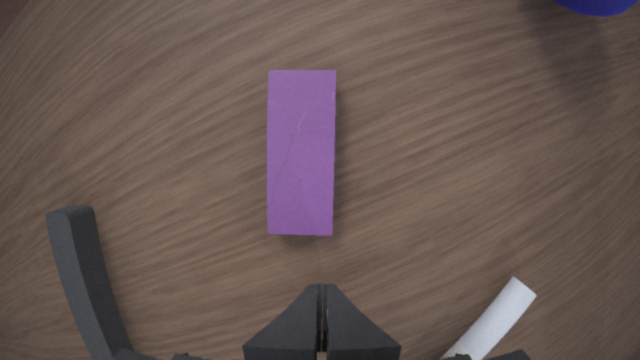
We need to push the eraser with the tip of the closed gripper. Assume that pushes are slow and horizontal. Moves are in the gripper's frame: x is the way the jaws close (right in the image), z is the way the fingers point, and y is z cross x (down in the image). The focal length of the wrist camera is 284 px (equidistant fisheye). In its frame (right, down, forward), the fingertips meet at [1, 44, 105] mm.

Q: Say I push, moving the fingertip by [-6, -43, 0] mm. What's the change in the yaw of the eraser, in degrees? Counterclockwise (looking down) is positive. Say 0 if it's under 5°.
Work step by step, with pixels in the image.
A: The push goes from [322, 293] to [305, 184].
In the image, it goes mostly up.
The center of mass is at [301, 152].
The push's line passes through the center of mass.
Pushing up, through the center of mass, slides it with almost no turn.
Answer: 0
